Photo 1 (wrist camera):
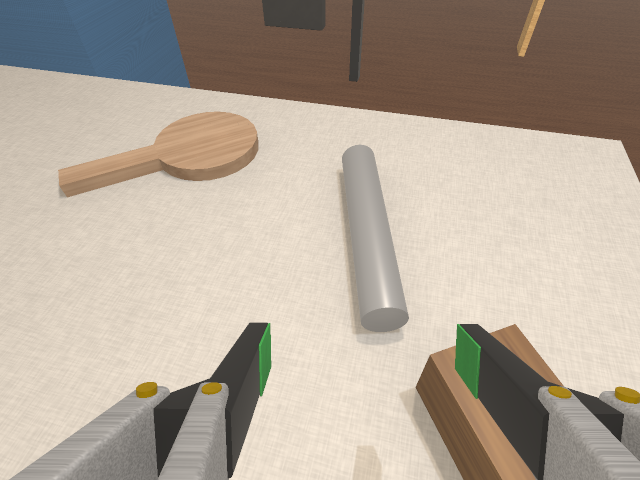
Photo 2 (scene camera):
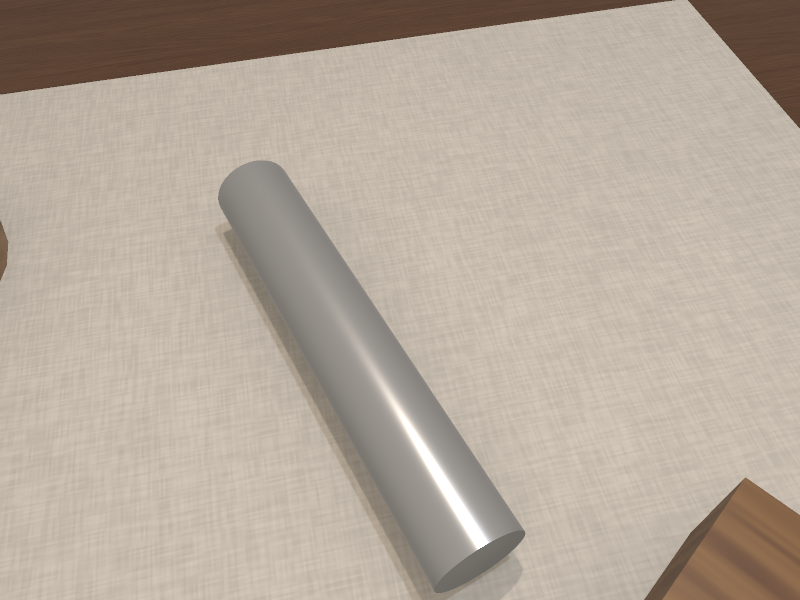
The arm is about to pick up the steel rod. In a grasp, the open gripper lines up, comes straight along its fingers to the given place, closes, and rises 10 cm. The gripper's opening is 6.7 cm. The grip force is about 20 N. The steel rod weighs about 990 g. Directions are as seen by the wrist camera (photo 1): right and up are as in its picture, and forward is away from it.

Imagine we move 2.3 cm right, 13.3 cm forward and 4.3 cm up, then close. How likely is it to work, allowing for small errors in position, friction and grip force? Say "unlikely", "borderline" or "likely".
unlikely

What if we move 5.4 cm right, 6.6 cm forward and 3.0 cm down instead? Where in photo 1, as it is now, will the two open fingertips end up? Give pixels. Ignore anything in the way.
(387, 367) and (513, 368)

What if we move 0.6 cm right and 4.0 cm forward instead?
(295, 321) and (438, 322)

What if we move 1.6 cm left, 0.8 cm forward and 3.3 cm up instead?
(232, 254) and (406, 254)
